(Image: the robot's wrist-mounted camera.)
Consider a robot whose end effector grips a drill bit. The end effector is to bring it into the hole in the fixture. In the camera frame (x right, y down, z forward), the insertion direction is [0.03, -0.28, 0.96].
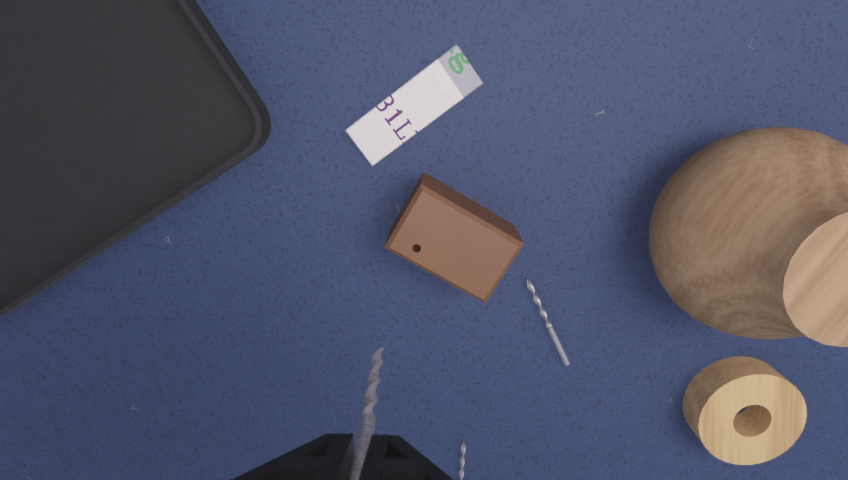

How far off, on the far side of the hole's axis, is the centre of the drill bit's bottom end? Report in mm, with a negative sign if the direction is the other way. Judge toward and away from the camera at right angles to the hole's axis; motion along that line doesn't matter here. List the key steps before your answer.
Leading end at (378, 351), hole at (416, 248)
Gap along the axis ≈ 88.9 mm
Pushed straight in, it lands at (402, 249)
Its miss has a component of 3.1 px further from the camera
Scale that way ≈ 2.28 px/mm
Offset = 3.1 / 2.28 = 1.4 mm
Answer: +1.4
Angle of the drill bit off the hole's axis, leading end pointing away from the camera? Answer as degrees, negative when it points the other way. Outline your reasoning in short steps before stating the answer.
Leading end at (378, 351)
30 mm back along its center line: (367, 423)
If it were straight, that would be at (361, 423)
The difference has a component of 1.3 px nearer to the camera
At about 4.29 px/mm, that's 1.3 / 4.29 = 0.3 mm
Its tail end leans asin(0.3 / 30) = 1° that way, so its leading end points further from the camera
Answer: +1
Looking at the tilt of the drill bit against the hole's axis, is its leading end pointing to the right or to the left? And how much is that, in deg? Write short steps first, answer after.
Leading end at (378, 351)
30 mm back along its center line: (367, 423)
If it were straight, that would be at (361, 423)
The difference has a component of 5.3 px to the right
At about 5.0 px/mm, that's 5.3 / 5.0 = 1.1 mm
Its tail end leans asin(1.1 / 30) = 2° that way, so its leading end points to the left
Answer: 2° left
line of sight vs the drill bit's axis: 28°
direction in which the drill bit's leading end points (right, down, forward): [-0.01, -0.27, 0.96]
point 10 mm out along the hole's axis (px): (415, 255)
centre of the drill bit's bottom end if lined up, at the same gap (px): (401, 350)
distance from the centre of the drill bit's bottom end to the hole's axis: 5.8 mm
